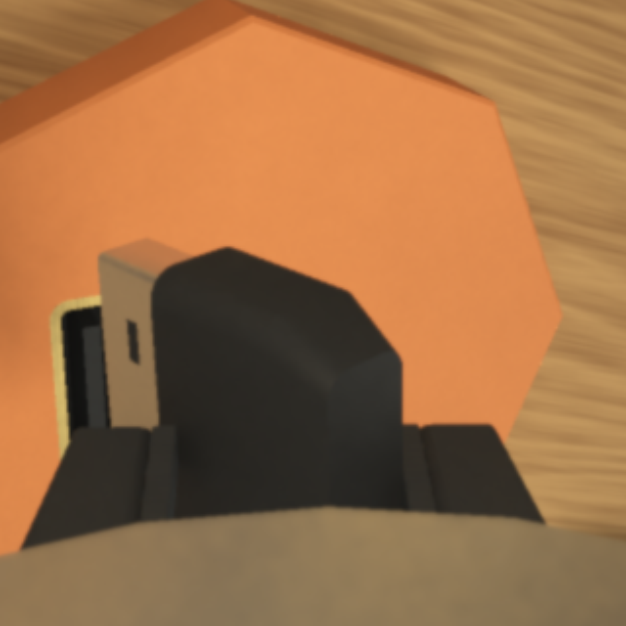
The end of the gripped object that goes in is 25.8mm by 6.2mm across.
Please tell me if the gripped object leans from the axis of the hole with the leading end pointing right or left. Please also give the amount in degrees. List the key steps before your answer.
Leading end at (133, 370)
30 mm back along its center line: (359, 490)
If it were straight, that would be at (237, 556)
The difference has a component of 142.4 px right
At about 13.21 px/mm, that's 142.4 / 13.21 = 10.8 mm
Its tail end leans asin(10.8 / 30) = 21° that way, so its leading end points left
Answer: 21° left
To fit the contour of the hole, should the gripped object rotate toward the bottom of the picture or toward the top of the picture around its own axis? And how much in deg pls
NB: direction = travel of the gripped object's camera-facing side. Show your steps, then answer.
Across its leading end, its midline runs from (123, 243) to (142, 488)
Matched to the hole, that would run from (124, 243) to (142, 489)
So it's rolled about 0°
Answer: 0°
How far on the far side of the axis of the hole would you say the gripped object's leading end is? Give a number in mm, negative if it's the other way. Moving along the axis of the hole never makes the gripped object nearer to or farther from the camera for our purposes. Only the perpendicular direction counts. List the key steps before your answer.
Leading end at (133, 370), hole at (98, 413)
Gap along the axis ≈ 16.2 mm
Pushed straight in, it lands at (94, 300)
Its miss has a component of 102.0 px to the near side
Scale that way ≈ 7.96 px/mm
Offset = 102.0 / 7.96 = 12.8 mm
Answer: -12.8
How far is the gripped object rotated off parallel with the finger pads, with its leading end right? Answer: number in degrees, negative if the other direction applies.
-41
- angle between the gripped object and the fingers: 42°
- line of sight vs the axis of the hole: 33°
